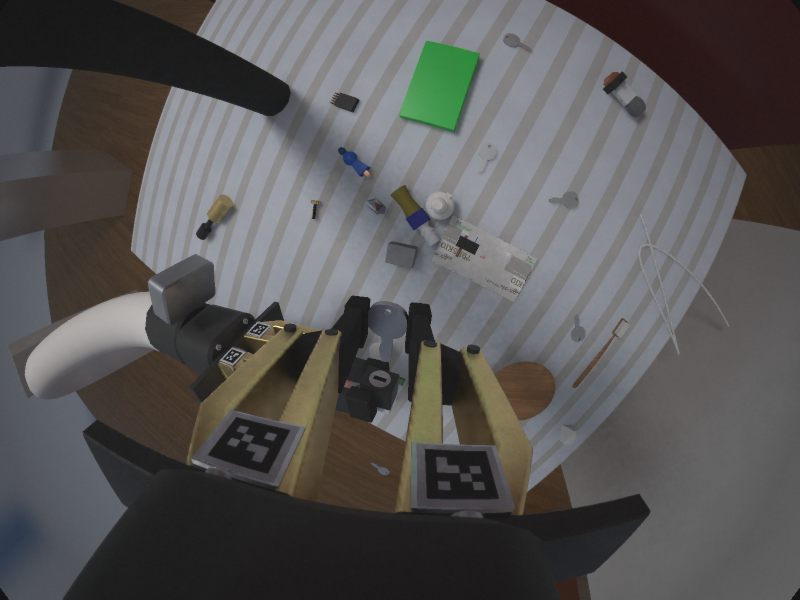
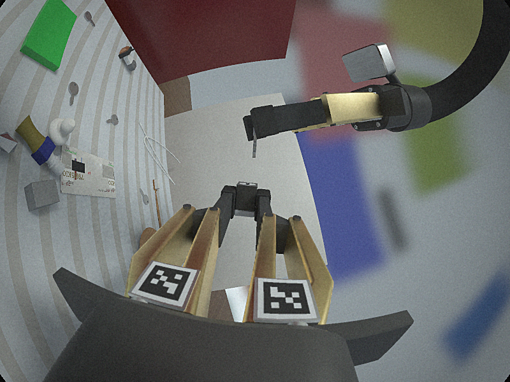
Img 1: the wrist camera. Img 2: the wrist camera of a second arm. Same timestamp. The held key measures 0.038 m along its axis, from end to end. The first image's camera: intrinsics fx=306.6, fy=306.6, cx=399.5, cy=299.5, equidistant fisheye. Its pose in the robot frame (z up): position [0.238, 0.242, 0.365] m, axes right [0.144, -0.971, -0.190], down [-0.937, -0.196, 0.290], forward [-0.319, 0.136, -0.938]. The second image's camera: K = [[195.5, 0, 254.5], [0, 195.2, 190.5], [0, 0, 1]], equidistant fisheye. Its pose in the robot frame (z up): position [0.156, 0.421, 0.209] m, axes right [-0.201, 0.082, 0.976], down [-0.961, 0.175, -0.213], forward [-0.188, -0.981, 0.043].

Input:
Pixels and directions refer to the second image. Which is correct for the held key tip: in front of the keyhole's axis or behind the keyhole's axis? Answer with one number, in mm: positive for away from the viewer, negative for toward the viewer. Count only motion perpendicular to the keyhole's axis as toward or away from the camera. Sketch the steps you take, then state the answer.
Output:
The second image: tip at [253, 157], keyhole at [247, 183]
The first image: tip at [384, 360], keyhole at [379, 378]
Let g be the gap along the axis, d the offset away from the second image's camera, and s the offset to the right in the second image
s ≈ 2.9 mm
In the second image it looks 21.0 mm out along the axis: 0.99 g + 0.13 d = 21.0
In the first image it looks 1.9 mm across the axis (right is positive): 0.96 d - 0.29 s = 1.9
Solving: g = 20.8 mm, d = 2.9 mm
So: 2.9
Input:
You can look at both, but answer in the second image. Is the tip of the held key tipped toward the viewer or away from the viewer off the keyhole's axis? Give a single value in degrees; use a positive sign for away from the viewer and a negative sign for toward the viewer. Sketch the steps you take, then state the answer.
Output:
If it were straight, the held key would be seen about 90° from end-on
It's seen about 90° from end-on
Its tail end leans 90 - 90 = 0°
So: 0
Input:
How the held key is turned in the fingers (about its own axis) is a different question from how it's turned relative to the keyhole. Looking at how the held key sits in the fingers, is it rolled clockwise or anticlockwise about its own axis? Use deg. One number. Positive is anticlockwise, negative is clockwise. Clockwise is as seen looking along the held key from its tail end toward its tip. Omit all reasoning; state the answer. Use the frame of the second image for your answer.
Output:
-11
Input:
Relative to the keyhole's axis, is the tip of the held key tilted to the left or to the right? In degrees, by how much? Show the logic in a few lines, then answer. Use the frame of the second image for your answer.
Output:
Tip at [253, 157]
10 mm back along its center line: [254, 145]
If it were straight, that would be at [255, 145]
The difference has a component of 0.4 px to the left
At about 1.27 px/mm, that's 0.4 / 1.27 = 0.3 mm
Its tail end leans asin(0.3 / 10) = 2° that way, so its tip points to the right
So: right, 2 deg
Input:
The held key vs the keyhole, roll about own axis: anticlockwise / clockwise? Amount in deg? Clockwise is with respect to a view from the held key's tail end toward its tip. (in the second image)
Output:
anticlockwise, 4 deg
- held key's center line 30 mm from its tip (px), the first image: [387, 317]
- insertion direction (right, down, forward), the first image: [-0.08, 0.81, 0.59]
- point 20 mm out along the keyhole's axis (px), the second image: [250, 158]
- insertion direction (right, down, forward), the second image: [-0.10, 0.98, 0.17]
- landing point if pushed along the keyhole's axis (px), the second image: [251, 183]
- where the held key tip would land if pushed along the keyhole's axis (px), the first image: [382, 383]
